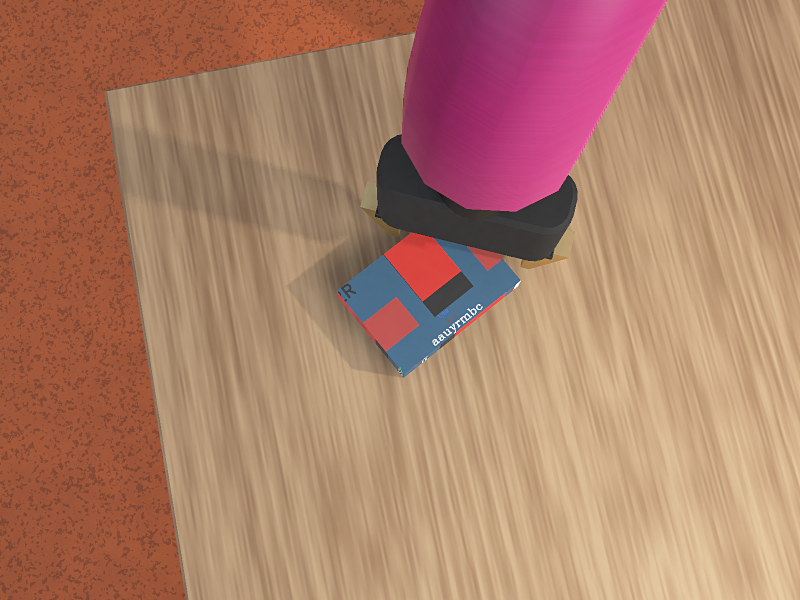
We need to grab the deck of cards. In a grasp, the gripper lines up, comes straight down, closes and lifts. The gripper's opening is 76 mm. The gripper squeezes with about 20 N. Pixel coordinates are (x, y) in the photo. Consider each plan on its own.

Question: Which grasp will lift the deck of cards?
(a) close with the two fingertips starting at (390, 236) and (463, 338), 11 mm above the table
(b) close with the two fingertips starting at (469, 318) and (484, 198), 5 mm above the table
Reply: (a)
